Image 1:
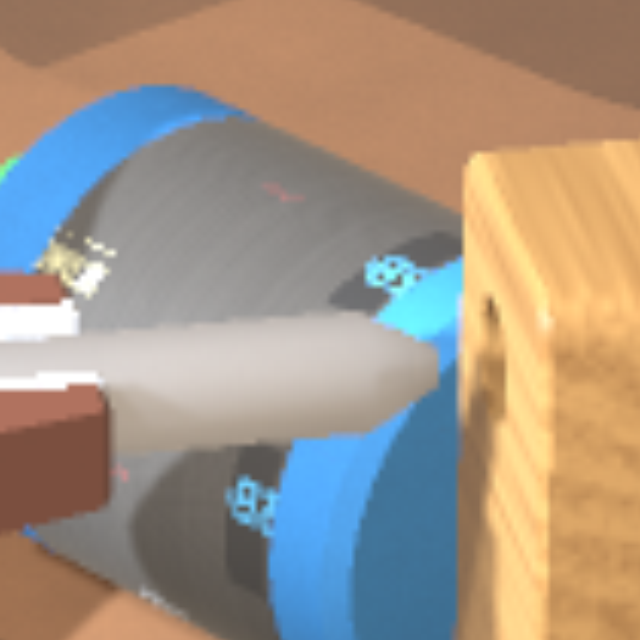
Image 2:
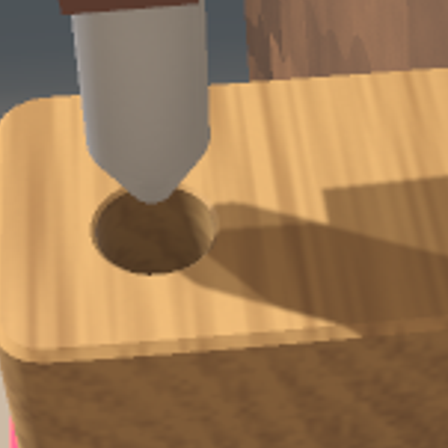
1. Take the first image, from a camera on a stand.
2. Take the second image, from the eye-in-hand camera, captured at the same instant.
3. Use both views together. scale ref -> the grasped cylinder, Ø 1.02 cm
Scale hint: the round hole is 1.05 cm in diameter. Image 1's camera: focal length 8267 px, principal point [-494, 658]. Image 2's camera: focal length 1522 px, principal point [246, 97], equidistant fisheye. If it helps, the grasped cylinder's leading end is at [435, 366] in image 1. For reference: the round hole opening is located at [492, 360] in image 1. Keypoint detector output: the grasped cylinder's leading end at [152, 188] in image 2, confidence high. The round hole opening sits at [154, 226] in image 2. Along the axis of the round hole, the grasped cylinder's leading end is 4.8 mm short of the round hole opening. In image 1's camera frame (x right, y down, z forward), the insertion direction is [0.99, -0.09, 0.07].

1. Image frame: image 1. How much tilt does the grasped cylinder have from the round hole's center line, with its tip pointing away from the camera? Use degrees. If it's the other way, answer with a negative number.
0

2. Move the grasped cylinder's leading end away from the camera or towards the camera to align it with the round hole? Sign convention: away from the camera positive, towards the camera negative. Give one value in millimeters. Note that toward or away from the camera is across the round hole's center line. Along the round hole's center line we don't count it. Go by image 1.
0.0
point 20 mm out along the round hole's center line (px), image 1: [252, 381]
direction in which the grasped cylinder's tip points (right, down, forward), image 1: [0.99, -0.09, 0.07]
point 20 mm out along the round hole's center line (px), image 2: [141, 52]
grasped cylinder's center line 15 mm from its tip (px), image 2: [141, 54]
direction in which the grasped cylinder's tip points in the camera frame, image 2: [0.01, 0.73, 0.68]
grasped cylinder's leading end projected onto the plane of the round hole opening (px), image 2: [155, 226]
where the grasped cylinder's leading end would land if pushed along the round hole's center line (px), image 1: [492, 361]
